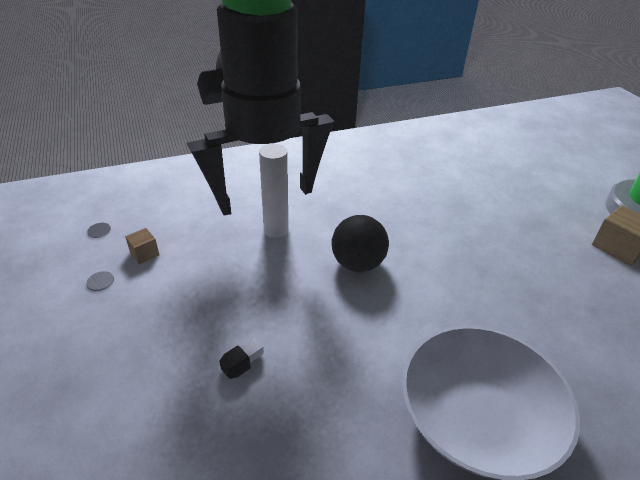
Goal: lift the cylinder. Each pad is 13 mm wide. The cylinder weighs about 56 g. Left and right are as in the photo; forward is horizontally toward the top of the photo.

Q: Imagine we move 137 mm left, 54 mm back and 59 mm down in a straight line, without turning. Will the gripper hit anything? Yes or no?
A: No
